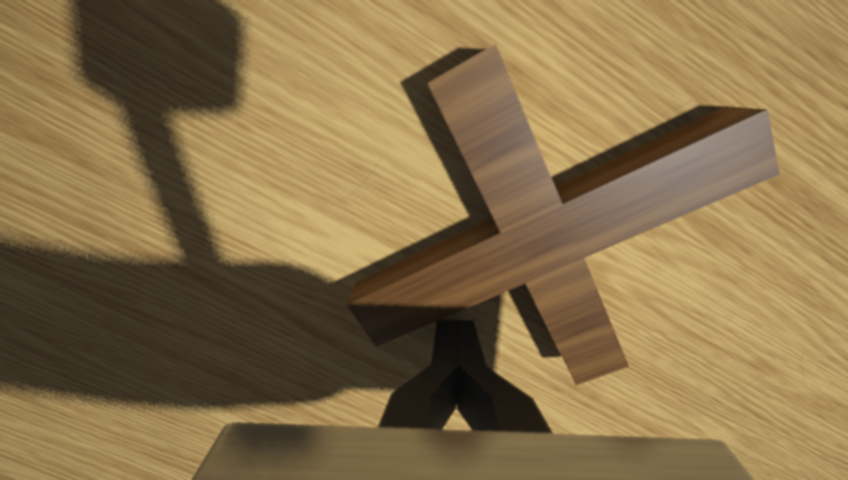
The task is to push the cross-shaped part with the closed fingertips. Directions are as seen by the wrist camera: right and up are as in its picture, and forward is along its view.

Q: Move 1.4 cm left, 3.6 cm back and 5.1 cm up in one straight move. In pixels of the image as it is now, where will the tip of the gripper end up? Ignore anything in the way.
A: (421, 215)

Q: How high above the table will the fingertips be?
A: 1.9 cm

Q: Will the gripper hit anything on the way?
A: Yes
